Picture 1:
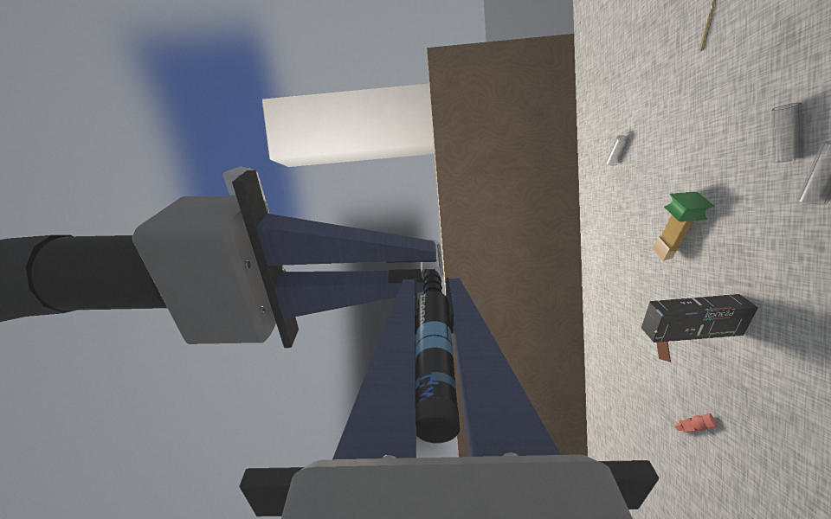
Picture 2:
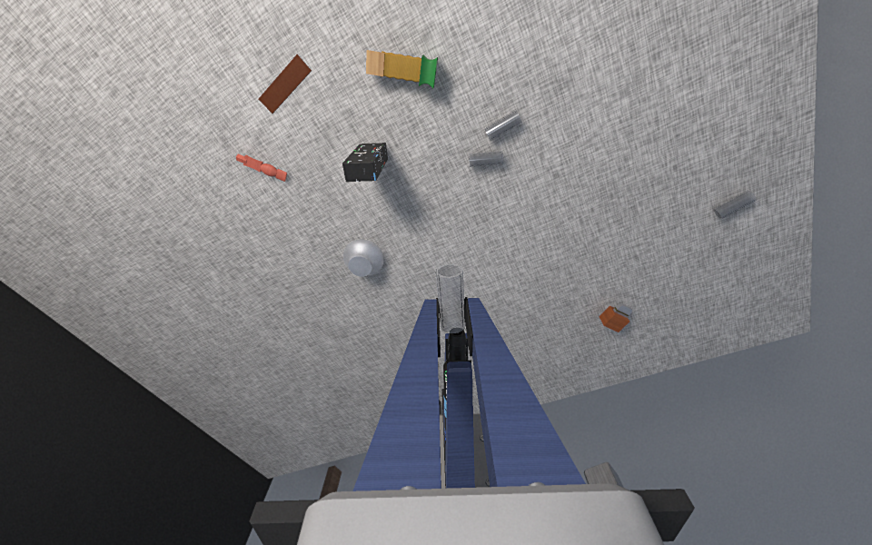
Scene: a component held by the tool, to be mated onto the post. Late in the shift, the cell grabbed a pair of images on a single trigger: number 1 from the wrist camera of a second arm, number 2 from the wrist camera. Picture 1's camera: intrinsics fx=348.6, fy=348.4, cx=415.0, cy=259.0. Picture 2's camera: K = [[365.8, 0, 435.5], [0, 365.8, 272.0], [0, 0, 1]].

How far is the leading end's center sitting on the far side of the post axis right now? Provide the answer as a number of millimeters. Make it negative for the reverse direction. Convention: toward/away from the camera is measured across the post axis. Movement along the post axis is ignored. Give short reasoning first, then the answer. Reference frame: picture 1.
Picture 1: leading end at (432, 274), post at (432, 275)
Picture 2: leading end at (453, 325), post at (457, 332)
Let g be the gap along the axis, d the offset away from picture 1's camera, and s the offset to the right in picture 1
s ≈ 0.0 mm
In picture 1 it looks 0.8 mm out along the axis: 0.57 g - 0.82 d = 0.8
In picture 2 it looks 3.6 mm out along the axis: 0.78 g - 0.02 d + 0.63 s = 3.6
Solving: g = 4.7 mm, d = 2.3 mm
Answer: +2.3
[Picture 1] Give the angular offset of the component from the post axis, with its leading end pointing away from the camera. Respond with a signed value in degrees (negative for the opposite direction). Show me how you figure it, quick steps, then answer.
Leading end at (432, 274)
10 mm back along its center line: (431, 266)
If it were straight, that would be at (432, 265)
The difference has a component of 0.7 px further from the camera
At about 1.29 px/mm, that's 0.7 / 1.29 = 0.5 mm
Its tail end leans asin(0.5 / 10) = 3° that way, so its leading end points nearer to the camera
Answer: -3
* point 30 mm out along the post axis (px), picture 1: (431, 250)
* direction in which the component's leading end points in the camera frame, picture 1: [-0.01, 0.49, -0.87]
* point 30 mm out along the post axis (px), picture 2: (457, 287)
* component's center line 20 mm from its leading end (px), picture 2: (451, 296)
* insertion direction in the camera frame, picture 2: [0.03, 0.87, 0.49]
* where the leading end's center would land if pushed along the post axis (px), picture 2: (453, 332)
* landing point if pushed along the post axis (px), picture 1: (432, 278)
